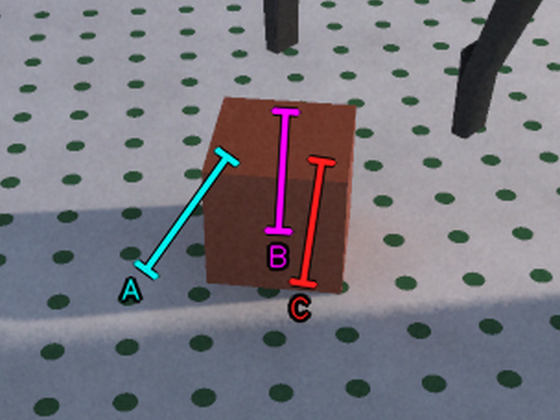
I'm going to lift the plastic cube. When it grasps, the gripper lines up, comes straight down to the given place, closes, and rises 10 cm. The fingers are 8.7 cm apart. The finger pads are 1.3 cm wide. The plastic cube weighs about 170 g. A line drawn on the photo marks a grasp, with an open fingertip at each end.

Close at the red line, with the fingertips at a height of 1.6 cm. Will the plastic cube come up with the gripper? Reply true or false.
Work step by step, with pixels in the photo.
Open fingertips: (303, 283) and (321, 161)
Way in: clear.
The fingers overlap it by 4.1 cm from their tips.
Width at the pads: 5.7 cm
Once gripped, the pads press on it head-on.
Weight: about 170 g
Center of mass: (281, 193), 1.4 cm horizontally from the middle of where it's gripped
The pads can hold that.
Answer: true
